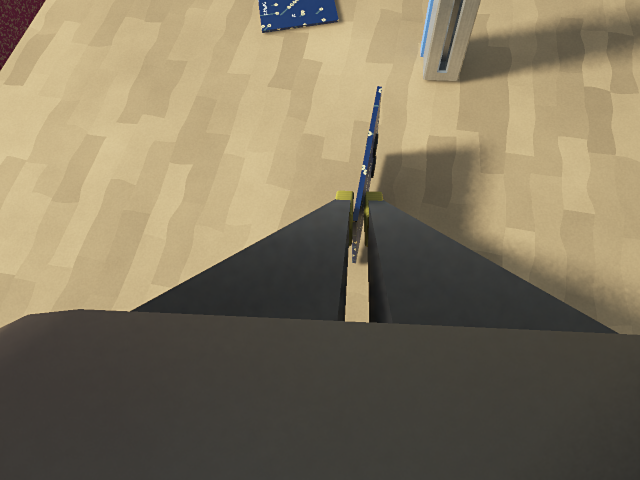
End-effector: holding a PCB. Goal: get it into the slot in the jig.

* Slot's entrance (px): (451, 34)
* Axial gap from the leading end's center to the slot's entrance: 0.0422 m
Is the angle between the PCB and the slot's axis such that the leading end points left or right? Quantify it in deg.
5° right
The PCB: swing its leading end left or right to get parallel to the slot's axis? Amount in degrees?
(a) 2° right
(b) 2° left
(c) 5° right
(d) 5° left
d
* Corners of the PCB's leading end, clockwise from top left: (377, 85), (382, 86), (376, 148), (372, 148)
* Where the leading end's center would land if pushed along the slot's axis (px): (383, 37)
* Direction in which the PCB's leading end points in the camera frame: [0.20, -0.91, 0.35]
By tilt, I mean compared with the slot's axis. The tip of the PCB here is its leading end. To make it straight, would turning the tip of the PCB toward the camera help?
No
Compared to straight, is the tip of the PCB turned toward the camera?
Yes
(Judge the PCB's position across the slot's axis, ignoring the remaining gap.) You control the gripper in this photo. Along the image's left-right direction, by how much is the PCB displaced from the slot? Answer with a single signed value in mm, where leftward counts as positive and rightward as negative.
+26.5 mm
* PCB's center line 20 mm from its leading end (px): (368, 167)
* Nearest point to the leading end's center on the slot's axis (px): (452, 119)
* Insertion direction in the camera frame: [0.11, -0.90, 0.42]
